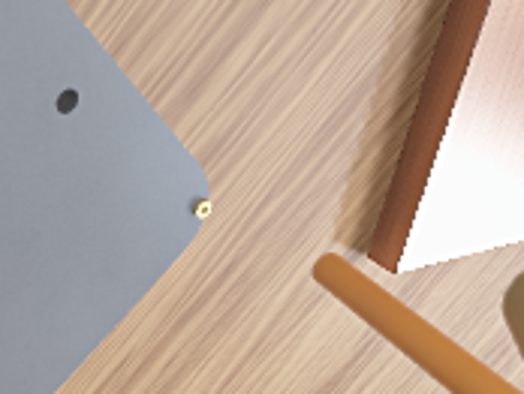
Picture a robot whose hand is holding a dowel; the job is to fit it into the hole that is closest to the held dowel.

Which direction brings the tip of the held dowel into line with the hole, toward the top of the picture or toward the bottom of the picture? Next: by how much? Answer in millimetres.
Down, 1.3 mm

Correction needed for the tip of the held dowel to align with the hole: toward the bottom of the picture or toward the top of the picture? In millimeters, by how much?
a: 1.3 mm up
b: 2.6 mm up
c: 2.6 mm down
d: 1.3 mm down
d

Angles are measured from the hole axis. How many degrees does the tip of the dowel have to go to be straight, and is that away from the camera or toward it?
19°, toward the camera

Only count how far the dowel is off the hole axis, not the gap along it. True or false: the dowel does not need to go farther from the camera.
False

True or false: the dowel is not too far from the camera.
True
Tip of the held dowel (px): [327, 268]
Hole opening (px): [67, 101]
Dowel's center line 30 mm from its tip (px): [453, 367]
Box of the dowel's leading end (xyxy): [311, 252, 343, 283]
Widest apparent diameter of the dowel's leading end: 35 px
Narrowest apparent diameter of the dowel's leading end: 27 px
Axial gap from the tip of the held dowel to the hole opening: 69.0 mm
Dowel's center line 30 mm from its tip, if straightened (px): [505, 388]
